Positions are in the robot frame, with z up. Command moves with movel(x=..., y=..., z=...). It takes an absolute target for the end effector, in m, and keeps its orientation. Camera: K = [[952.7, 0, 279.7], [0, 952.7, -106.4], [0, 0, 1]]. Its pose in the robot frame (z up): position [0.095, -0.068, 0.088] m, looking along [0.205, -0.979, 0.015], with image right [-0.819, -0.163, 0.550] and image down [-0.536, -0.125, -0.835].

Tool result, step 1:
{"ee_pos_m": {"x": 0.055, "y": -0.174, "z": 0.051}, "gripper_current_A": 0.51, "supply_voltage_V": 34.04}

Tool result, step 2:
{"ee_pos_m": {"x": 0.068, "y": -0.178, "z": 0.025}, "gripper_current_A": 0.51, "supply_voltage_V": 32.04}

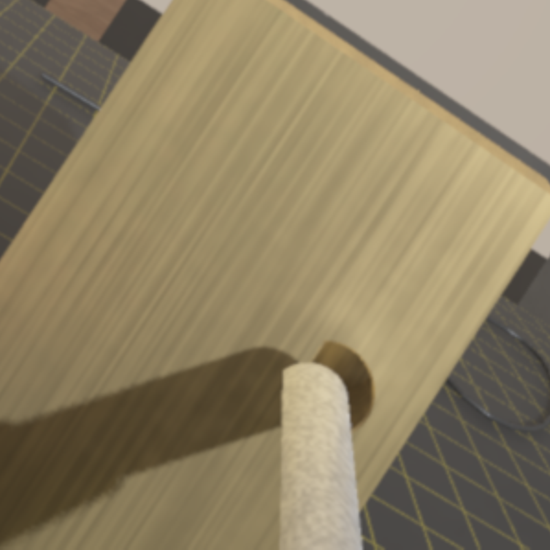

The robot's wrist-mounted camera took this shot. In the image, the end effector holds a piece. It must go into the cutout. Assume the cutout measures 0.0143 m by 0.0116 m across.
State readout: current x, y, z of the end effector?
{"x": 0.068, "y": -0.178, "z": 0.025}
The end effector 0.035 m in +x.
movel(x=0.103, y=-0.178, z=0.025)
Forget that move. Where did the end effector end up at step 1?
{"x": 0.055, "y": -0.174, "z": 0.051}
